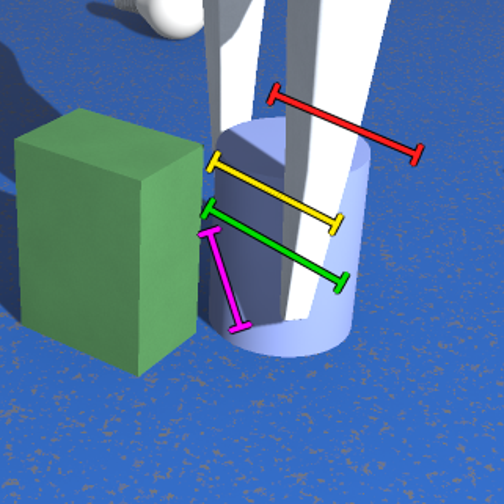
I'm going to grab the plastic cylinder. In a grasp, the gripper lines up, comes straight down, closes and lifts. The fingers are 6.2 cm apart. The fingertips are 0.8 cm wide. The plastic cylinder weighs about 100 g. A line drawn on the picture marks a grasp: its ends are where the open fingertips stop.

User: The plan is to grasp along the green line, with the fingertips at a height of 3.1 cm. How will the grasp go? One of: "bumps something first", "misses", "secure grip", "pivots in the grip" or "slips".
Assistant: secure grip
